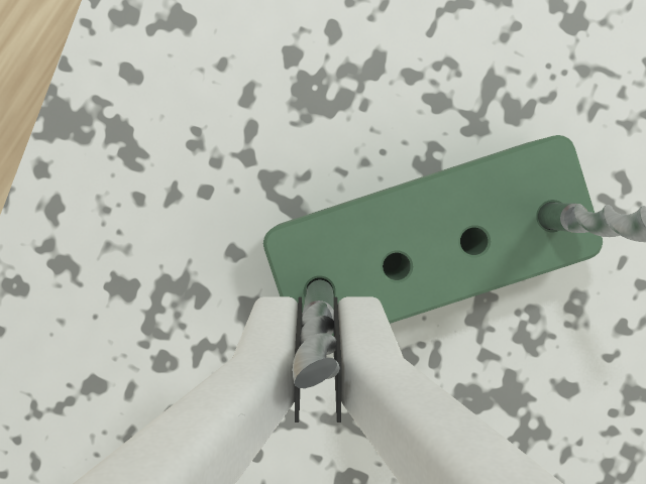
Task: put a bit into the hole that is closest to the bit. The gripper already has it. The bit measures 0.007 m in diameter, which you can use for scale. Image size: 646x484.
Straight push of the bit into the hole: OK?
Yes. It's lined up and straight, so push it straight in.
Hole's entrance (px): (319,291)
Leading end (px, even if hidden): (319,292)
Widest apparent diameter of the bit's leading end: 21 px
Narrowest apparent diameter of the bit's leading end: 21 px
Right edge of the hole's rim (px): (333,291)
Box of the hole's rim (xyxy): [305, 278, 333, 305]
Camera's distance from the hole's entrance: 19.7 cm
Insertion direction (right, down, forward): [0.00, -0.06, 1.00]

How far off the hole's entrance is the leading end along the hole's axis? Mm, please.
Hard to tell from nearly end-on: roughly 0 to 8 mm. A side view would settle it.
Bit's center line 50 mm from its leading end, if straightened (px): (320,325)
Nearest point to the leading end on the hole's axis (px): (319,292)
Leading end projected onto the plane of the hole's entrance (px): (319,292)
